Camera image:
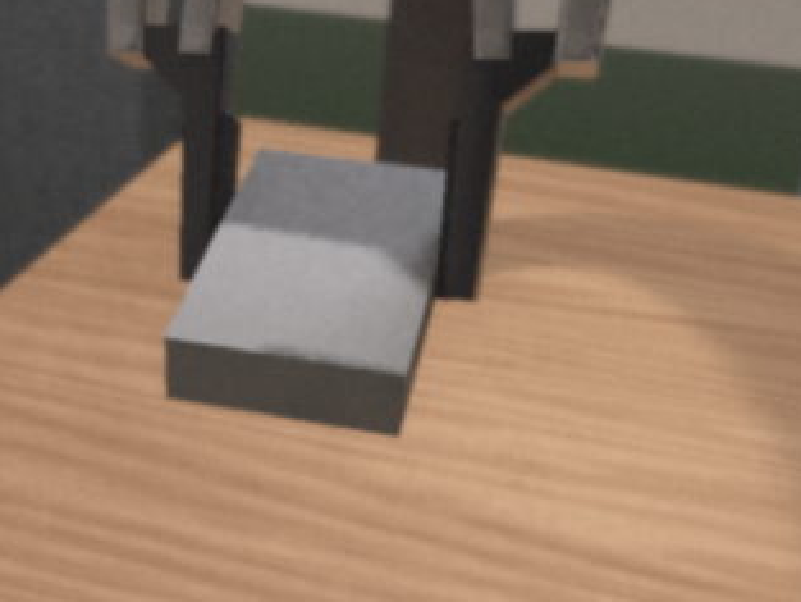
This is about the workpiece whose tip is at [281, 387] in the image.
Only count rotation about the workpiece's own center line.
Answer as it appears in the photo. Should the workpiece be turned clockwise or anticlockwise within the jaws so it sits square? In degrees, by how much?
5° anticlockwise
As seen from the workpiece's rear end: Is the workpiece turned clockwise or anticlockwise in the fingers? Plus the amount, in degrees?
5° anticlockwise
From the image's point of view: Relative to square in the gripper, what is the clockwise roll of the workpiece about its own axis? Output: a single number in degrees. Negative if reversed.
5
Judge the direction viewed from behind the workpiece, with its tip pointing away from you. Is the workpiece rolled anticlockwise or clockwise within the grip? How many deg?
5° anticlockwise
